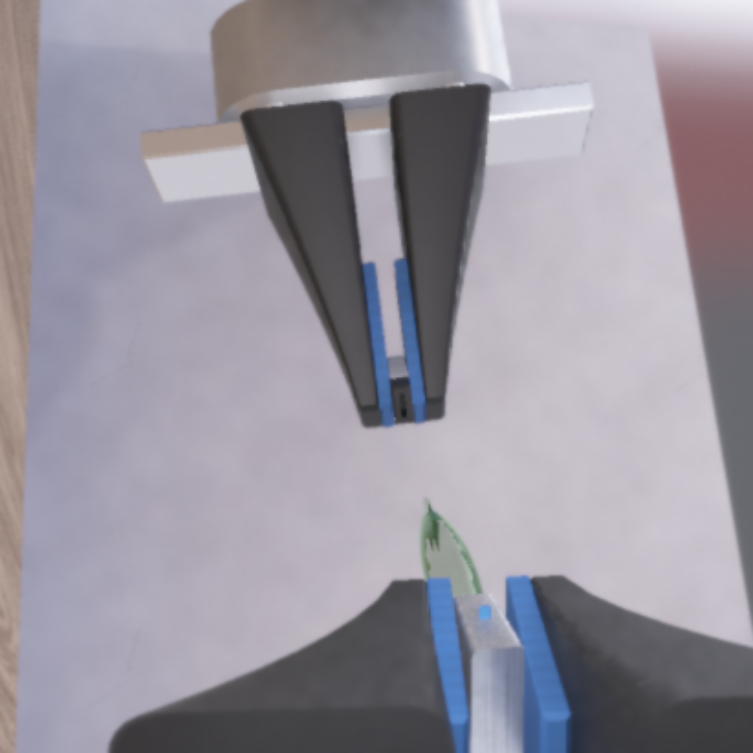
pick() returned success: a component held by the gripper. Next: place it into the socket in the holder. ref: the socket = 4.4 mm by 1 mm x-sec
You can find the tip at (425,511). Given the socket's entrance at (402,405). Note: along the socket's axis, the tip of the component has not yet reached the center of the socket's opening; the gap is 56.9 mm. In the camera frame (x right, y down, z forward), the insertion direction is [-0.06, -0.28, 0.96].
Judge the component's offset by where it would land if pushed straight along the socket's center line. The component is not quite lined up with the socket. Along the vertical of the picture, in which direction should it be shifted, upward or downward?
Downward
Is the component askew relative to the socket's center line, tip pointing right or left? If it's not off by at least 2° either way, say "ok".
left
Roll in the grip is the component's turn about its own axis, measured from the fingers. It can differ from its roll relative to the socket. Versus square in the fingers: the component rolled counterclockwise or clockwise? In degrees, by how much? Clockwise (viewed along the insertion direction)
0°
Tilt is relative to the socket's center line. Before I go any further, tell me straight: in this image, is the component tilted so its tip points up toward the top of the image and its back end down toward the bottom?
Yes
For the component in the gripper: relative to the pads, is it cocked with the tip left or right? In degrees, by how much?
left, 6°
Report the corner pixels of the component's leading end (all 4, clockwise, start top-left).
(422,496), (428,496), (428,526), (423,526)
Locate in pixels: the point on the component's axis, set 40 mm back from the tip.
(486,672)
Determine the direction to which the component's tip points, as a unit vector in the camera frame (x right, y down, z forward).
[-0.13, -0.31, 0.94]
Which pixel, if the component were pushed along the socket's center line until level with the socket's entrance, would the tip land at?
(404,398)
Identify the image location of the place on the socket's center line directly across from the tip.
(423,521)
